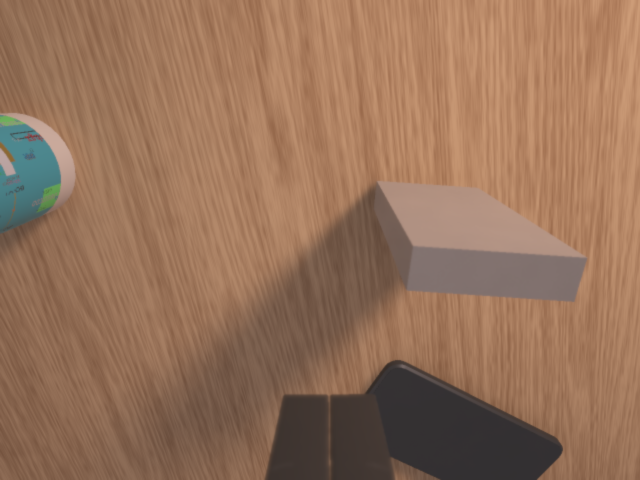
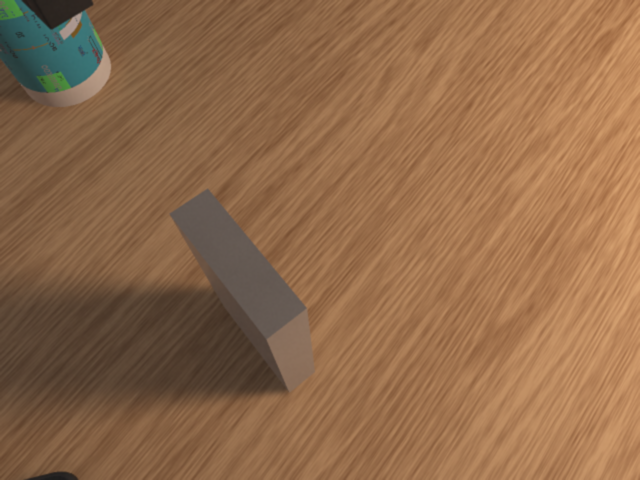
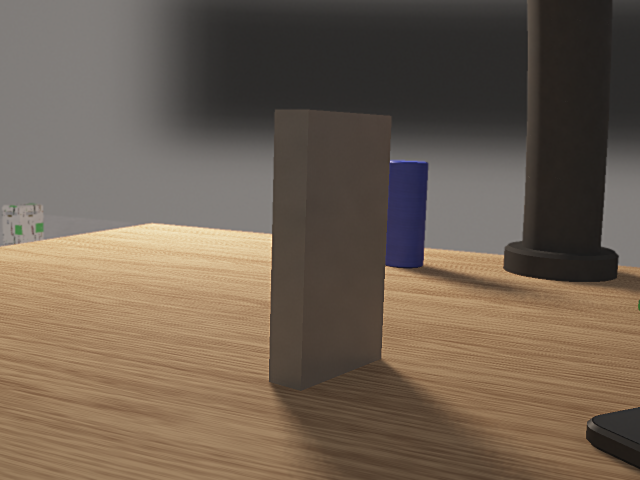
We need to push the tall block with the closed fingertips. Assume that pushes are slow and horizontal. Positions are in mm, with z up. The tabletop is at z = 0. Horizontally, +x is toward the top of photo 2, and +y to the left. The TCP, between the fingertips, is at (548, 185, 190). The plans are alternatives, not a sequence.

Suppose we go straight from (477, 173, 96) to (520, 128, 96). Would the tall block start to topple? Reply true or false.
true

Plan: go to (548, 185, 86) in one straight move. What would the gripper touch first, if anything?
Nothing
